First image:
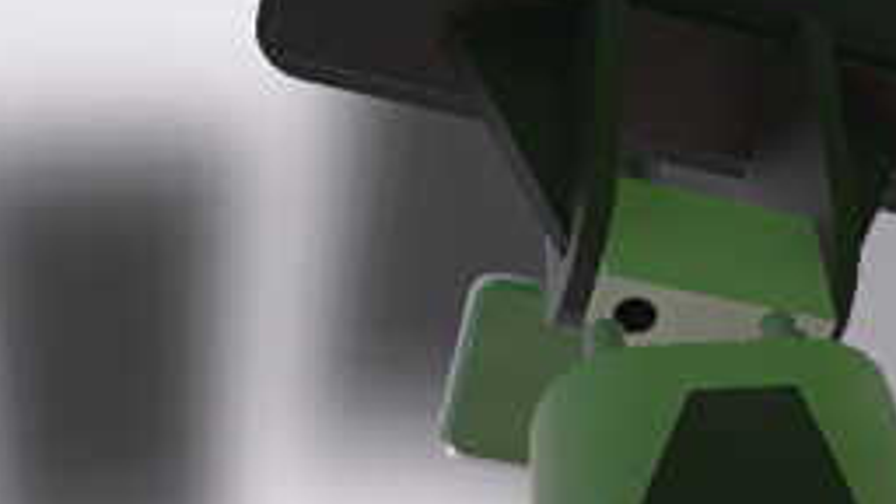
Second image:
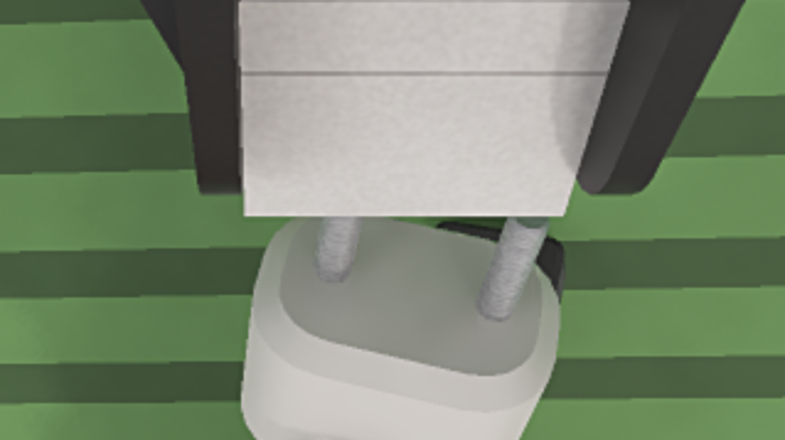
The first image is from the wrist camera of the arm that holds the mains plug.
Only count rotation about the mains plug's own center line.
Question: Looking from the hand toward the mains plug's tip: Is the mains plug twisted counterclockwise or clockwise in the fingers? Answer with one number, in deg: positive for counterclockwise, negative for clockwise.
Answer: -6

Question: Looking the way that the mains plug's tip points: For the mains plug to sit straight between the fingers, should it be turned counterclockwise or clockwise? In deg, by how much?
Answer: 6° counterclockwise

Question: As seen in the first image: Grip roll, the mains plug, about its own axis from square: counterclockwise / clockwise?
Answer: clockwise
